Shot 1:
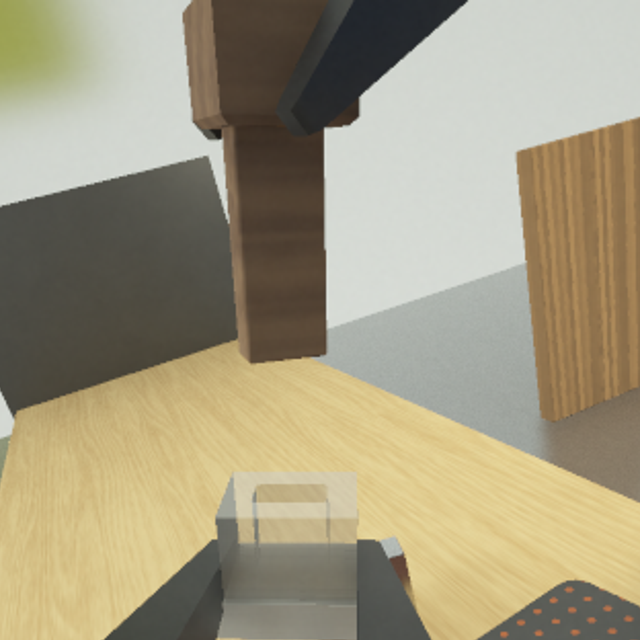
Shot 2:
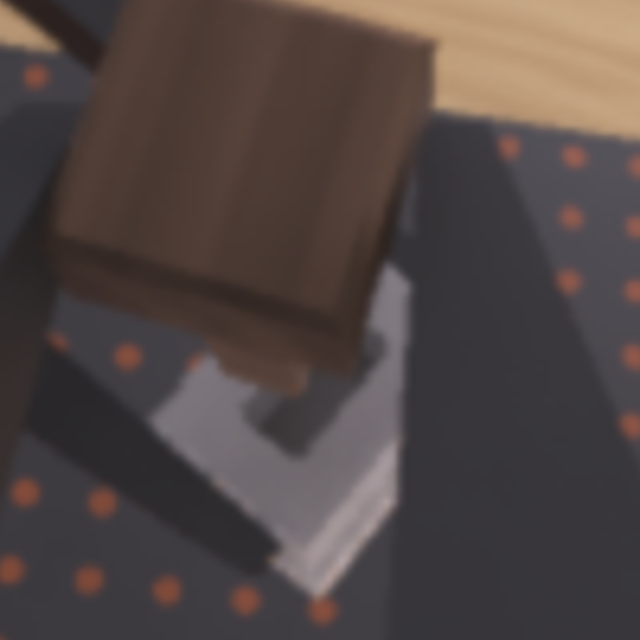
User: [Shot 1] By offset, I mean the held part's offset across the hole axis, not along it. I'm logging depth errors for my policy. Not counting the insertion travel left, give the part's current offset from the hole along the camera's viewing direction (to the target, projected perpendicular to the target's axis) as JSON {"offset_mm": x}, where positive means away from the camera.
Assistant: {"offset_mm": -1.7}
